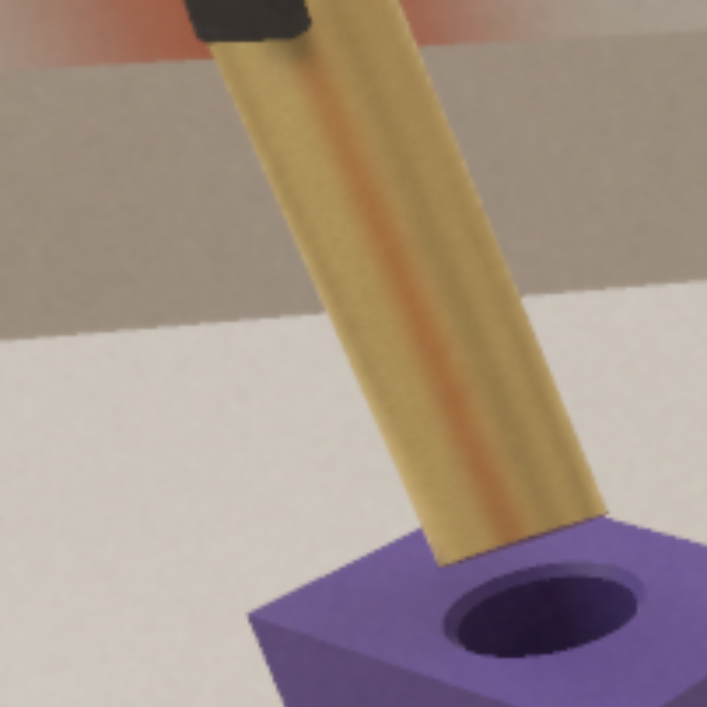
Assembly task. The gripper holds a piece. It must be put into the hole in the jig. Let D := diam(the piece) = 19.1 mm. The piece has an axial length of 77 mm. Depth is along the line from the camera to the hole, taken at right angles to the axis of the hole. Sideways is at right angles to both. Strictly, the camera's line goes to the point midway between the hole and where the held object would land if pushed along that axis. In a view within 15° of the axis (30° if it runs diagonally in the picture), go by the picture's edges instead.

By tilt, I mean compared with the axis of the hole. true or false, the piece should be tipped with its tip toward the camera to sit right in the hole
false

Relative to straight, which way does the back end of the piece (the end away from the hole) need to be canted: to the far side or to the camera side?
Camera side

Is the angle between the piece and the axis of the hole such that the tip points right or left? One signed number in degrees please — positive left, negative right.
-6.9

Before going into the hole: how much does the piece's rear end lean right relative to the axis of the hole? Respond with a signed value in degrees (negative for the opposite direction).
-6.9

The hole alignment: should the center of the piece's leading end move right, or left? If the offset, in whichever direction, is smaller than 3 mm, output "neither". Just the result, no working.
neither

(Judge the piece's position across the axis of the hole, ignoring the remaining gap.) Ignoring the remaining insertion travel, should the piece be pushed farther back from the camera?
No.

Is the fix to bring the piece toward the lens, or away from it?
Toward the lens, 4 mm.

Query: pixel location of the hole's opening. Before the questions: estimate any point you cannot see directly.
(545, 607)

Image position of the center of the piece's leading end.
(525, 540)

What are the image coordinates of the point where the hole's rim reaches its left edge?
(454, 626)

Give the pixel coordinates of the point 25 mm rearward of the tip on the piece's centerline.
(432, 321)

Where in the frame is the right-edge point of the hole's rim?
(634, 588)

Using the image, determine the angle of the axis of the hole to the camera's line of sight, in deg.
63.4

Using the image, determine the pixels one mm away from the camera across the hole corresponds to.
4.0

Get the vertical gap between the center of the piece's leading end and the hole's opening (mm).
7

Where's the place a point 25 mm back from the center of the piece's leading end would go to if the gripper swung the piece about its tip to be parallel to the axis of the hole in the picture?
(463, 323)
